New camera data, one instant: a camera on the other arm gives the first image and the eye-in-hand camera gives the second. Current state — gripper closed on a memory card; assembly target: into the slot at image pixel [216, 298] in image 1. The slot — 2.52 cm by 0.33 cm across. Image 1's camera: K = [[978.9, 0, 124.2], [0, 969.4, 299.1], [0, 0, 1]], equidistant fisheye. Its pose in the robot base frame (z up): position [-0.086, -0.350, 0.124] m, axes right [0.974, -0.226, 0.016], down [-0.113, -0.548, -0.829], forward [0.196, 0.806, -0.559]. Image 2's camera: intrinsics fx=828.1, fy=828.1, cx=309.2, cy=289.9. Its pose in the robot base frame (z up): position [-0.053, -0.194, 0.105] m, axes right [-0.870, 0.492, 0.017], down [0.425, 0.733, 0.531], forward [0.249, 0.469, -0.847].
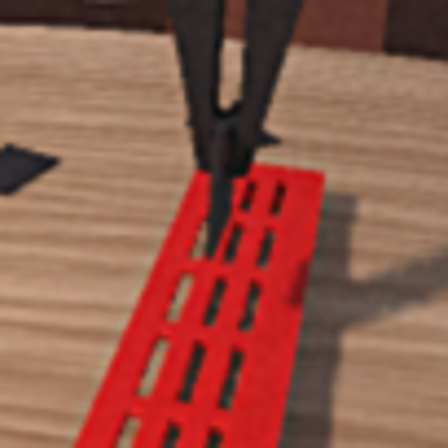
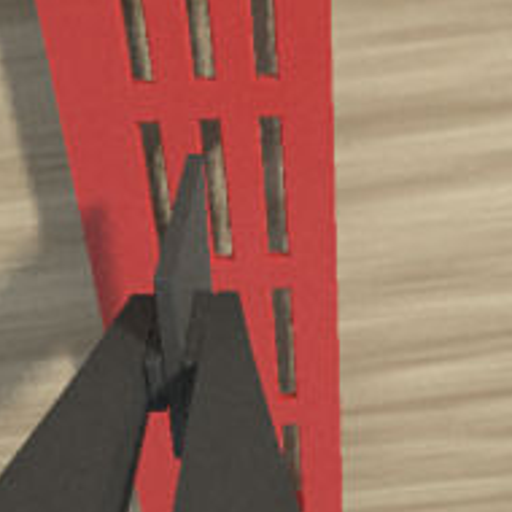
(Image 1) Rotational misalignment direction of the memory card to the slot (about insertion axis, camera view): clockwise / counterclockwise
clockwise
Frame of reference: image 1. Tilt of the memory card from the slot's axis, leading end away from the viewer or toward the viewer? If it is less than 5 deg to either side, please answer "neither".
neither
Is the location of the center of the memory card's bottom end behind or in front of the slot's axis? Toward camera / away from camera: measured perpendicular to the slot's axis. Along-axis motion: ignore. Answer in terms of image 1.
in front
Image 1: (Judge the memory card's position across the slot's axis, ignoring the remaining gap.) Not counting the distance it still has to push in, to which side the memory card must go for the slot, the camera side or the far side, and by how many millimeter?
To the far side, 4 mm.
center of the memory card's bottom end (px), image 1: (218, 236)
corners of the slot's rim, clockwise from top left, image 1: (218, 272), (230, 274), (214, 326), (201, 324)
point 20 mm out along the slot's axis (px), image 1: (221, 232)
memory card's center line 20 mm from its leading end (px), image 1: (224, 164)
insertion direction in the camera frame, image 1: [-0.02, 0.83, 0.56]
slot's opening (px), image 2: (215, 194)
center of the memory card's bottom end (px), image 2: (201, 234)
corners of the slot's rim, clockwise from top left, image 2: (197, 121), (218, 120), (232, 261), (213, 261)
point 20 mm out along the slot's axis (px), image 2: (204, 255)
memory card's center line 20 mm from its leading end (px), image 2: (185, 314)
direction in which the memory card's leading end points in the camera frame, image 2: [-0.02, -0.53, 0.85]
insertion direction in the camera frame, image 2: [-0.02, -0.53, 0.85]
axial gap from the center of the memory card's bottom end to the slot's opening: 21 mm
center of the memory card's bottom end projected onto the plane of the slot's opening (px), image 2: (213, 171)
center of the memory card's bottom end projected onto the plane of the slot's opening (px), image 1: (213, 306)
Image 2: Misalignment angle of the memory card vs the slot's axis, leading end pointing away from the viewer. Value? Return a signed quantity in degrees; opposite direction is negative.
0
